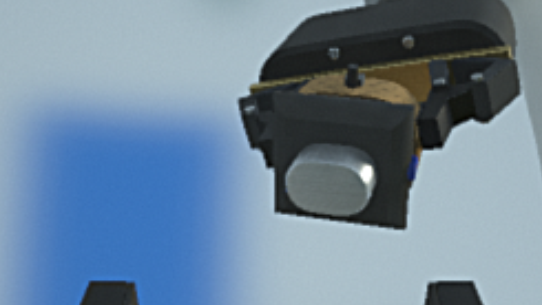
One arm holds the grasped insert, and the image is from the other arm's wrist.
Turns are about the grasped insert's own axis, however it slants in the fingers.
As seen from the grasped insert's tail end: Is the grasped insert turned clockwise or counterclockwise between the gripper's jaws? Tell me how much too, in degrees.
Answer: 15 degrees counterclockwise

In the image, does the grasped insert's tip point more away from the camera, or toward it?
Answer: toward

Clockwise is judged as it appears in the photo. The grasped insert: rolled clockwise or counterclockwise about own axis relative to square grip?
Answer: clockwise

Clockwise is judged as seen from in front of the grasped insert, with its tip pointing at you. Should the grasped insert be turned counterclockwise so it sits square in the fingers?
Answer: yes
